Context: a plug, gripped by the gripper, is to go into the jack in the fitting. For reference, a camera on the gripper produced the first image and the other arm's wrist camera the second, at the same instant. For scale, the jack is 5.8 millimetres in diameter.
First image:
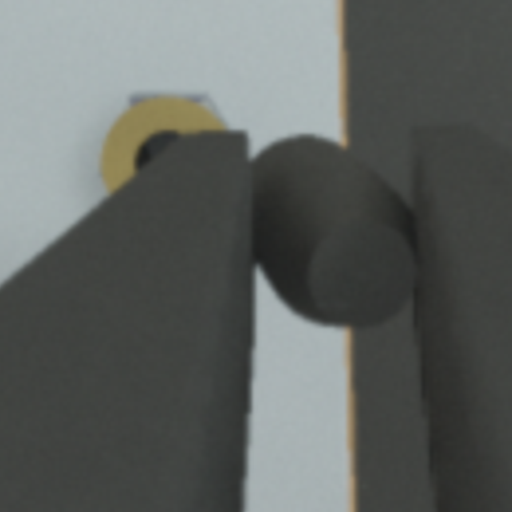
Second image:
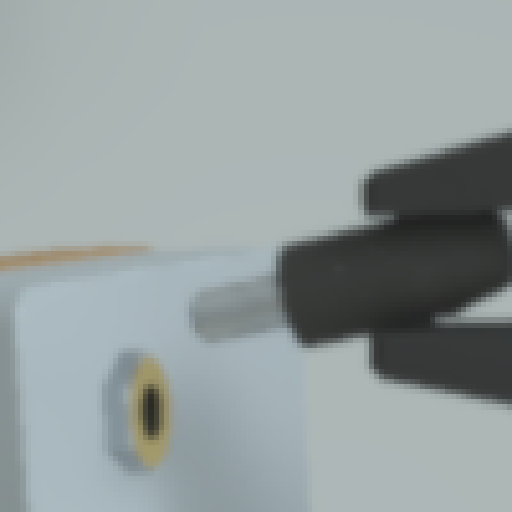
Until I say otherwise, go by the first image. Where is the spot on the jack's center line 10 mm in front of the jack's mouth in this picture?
(158, 188)
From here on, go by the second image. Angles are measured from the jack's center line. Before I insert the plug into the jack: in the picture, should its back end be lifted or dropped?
Dropped
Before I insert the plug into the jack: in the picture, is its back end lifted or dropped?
Lifted
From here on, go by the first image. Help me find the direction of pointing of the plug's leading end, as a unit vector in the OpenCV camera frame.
[-0.20, -0.19, 0.96]
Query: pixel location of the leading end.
(280, 178)
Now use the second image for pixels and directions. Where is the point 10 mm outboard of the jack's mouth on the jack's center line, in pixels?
(242, 410)
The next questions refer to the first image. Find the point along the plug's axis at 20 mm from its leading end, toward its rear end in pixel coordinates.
(325, 230)
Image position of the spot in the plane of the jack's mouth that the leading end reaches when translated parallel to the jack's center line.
(281, 165)
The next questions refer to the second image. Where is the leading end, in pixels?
(197, 319)
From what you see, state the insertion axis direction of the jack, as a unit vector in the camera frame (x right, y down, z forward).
[-0.95, -0.01, 0.31]
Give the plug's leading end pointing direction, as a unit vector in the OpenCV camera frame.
[-0.92, 0.17, 0.34]
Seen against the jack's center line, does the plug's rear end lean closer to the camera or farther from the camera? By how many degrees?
1 deg closer
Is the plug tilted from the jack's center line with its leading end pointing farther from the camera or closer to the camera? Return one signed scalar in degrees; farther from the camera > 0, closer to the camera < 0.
1
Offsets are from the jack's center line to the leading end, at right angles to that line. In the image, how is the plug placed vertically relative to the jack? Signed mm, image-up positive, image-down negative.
+9.4 mm
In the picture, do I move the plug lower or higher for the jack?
Move it lower in the picture.
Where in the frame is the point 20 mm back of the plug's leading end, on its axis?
(381, 277)
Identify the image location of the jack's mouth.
(151, 412)
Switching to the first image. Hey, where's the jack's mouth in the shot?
(168, 163)
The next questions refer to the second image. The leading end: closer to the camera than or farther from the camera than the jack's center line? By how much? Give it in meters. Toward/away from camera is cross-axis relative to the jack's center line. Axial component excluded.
0.0004 m closer
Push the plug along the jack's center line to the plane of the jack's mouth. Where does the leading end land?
(147, 320)
